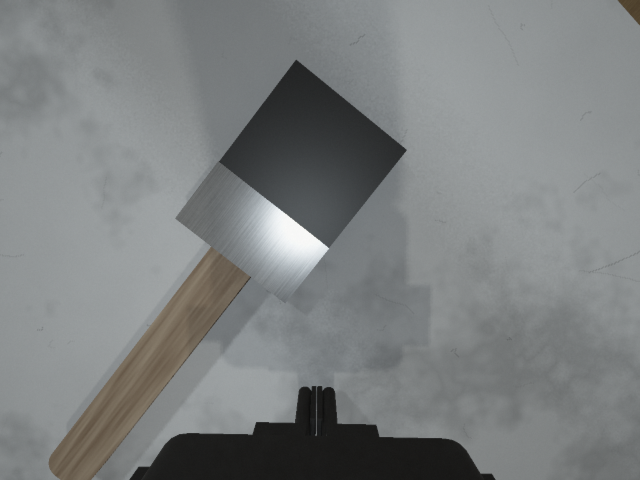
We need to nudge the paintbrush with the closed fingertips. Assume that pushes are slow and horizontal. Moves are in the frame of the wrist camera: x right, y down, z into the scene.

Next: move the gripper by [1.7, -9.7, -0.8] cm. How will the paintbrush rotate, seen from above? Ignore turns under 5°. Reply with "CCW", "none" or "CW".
CCW

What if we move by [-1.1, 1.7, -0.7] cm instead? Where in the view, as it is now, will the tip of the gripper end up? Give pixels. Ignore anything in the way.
[285, 459]

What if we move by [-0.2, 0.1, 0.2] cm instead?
[312, 404]

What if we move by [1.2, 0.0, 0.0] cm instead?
[347, 405]

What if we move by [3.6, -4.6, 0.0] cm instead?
[407, 288]
